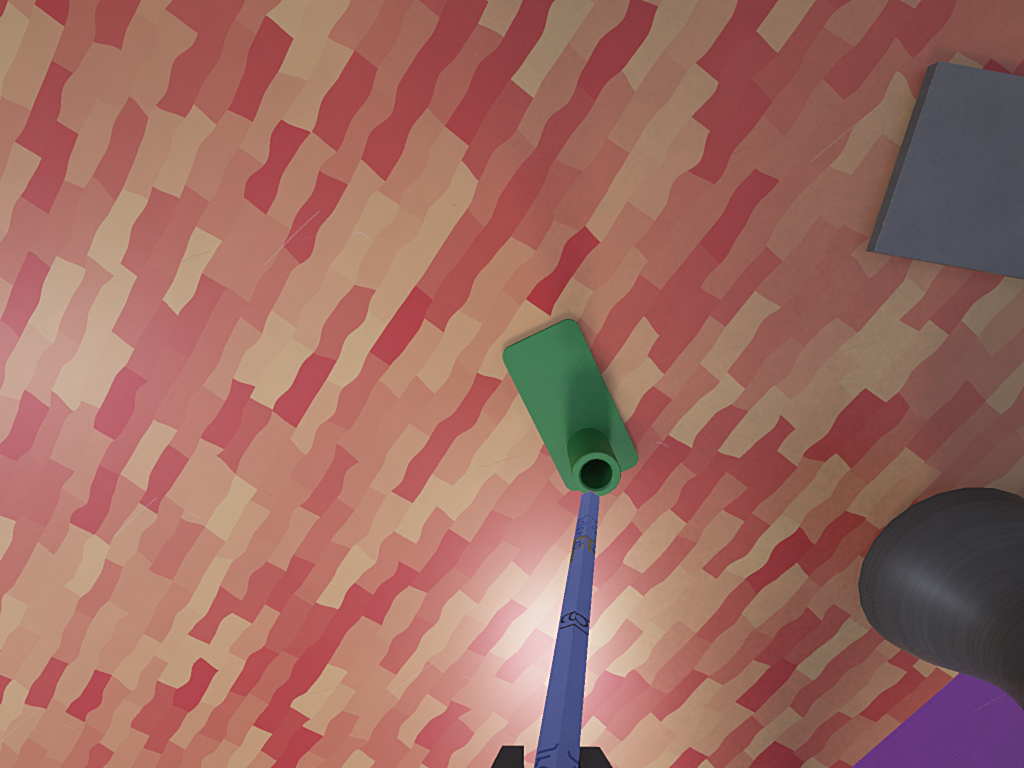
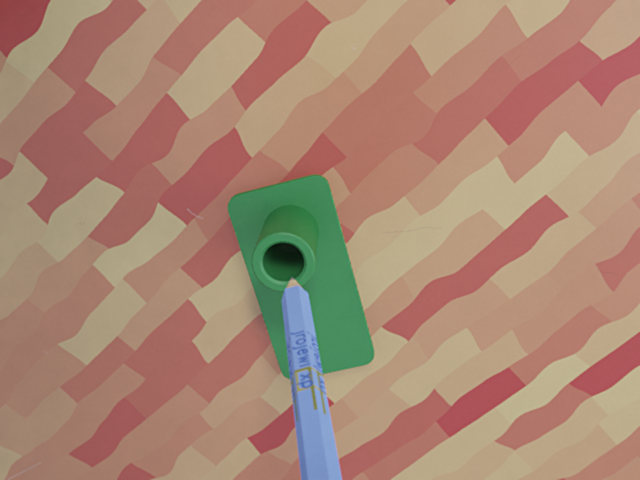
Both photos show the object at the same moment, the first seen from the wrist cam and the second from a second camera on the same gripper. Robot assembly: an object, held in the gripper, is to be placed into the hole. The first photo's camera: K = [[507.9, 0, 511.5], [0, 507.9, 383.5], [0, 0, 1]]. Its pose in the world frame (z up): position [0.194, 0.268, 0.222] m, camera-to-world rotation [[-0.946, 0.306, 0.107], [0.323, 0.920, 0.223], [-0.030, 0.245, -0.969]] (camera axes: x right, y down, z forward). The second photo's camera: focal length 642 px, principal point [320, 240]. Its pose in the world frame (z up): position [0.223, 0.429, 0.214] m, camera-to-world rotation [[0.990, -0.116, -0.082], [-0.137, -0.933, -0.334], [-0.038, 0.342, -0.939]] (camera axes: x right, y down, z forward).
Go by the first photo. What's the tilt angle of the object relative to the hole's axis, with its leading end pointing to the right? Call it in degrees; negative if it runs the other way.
+8
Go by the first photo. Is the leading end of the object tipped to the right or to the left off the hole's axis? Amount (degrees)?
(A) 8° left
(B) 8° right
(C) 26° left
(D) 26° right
B
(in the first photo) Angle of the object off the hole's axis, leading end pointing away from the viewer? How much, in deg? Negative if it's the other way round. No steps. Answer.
+7
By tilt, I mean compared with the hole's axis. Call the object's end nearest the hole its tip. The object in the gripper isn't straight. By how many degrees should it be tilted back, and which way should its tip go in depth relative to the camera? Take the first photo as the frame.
7°, tip toward the camera
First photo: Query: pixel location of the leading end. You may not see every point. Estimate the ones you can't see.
[591, 490]
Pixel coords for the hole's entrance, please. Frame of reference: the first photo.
[596, 474]
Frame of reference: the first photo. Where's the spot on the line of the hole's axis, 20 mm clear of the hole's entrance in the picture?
[603, 497]
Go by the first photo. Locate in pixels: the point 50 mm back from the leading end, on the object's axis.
[583, 554]
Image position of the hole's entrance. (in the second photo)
[283, 263]
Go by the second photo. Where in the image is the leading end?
[292, 278]
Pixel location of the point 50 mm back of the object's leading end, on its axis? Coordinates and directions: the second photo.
[308, 392]
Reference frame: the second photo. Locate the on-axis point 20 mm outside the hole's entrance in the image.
[276, 290]
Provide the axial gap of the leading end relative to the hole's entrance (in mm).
12 mm
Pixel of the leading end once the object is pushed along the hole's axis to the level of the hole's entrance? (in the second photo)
[295, 262]
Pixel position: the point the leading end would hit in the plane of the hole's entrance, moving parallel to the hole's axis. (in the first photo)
[587, 477]
